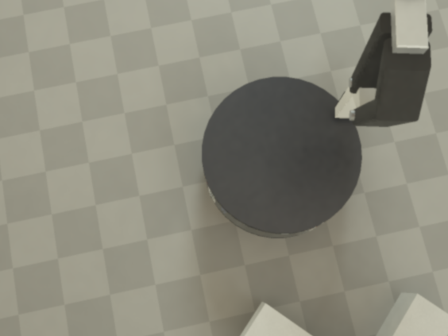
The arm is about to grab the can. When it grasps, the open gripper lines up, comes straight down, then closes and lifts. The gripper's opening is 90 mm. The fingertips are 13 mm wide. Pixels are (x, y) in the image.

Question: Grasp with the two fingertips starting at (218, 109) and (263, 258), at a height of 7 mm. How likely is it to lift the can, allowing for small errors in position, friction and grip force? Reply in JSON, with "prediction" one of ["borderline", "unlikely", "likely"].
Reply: {"prediction": "borderline"}
